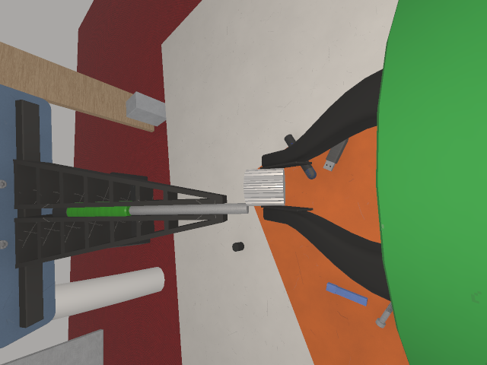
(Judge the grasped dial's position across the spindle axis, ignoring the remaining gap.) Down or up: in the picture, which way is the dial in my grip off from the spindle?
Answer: up
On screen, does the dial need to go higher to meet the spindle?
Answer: No
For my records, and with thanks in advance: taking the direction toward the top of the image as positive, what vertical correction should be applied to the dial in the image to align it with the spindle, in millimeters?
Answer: -9.8 mm
